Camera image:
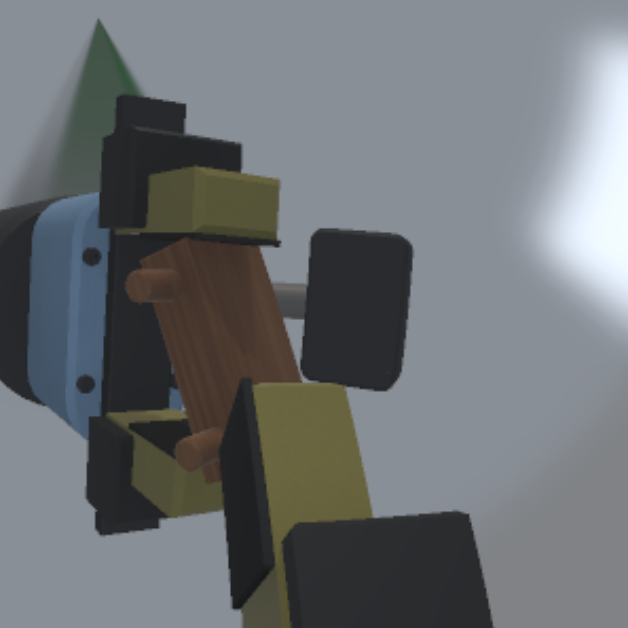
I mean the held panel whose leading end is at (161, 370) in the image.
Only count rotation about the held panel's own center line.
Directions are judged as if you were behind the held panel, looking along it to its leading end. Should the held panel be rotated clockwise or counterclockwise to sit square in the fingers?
counterclockwise
